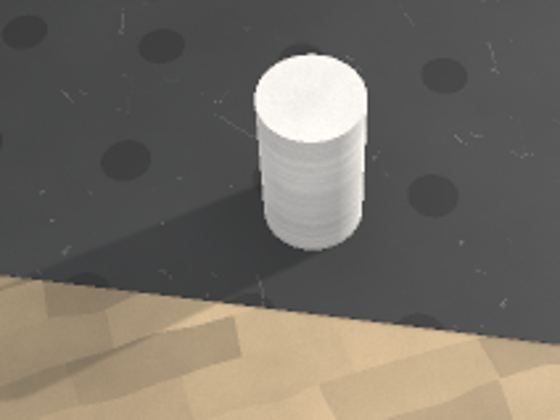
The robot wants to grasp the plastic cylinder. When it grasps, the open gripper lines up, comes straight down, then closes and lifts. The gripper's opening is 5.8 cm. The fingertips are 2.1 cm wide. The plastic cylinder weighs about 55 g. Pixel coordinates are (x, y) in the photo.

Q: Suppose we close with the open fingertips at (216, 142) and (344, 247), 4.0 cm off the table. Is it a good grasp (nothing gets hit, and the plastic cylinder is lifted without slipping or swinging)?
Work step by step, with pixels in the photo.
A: Way in: clear.
The fingers overlap it by 2.4 cm from their tips.
They meet a corner or a slope.
That's too steep for friction to hold.
Answer: No.
